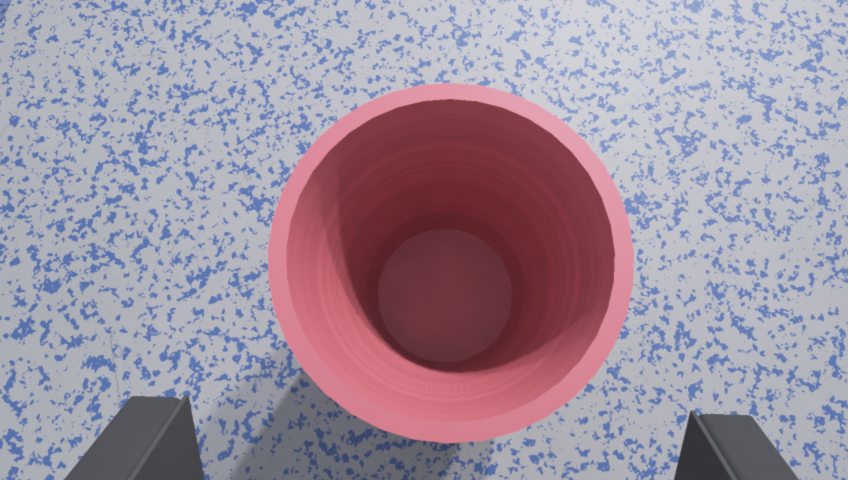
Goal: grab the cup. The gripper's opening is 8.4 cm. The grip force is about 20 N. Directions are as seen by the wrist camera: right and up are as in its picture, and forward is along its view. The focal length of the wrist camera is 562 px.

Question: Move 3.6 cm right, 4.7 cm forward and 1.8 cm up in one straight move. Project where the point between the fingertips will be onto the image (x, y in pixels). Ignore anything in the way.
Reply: [569, 313]

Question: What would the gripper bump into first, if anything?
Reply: The cup

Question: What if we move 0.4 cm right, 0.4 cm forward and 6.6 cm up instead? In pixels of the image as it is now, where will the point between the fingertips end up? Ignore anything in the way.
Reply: [458, 82]

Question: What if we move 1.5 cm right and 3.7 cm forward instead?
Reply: [492, 395]

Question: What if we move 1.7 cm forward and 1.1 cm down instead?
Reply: [433, 476]

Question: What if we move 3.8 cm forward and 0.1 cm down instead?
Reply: [432, 400]

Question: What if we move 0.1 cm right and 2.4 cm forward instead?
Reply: [435, 411]

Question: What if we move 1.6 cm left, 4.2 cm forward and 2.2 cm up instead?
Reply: [365, 303]

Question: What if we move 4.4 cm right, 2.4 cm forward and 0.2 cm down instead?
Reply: [636, 421]
